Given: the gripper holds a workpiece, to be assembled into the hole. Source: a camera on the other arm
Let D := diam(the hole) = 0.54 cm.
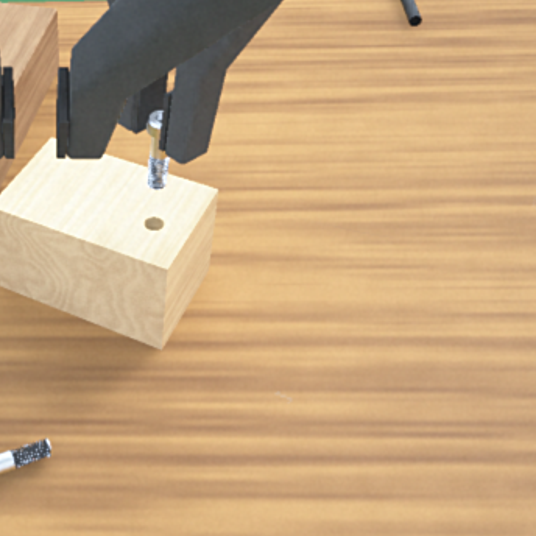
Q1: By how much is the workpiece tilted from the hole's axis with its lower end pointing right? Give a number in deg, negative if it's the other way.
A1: -2.6
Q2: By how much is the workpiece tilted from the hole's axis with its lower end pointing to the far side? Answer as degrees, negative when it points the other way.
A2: -2.8
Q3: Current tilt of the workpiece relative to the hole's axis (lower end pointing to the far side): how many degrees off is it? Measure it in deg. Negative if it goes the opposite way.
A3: -2.8
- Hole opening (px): [154, 223]
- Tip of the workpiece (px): [156, 184]
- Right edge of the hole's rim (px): [164, 224]
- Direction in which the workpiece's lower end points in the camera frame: [-0.01, 0.75, 0.66]
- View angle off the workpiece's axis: 52.4°
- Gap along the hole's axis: 13.4 mm
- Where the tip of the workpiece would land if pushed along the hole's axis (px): [154, 223]
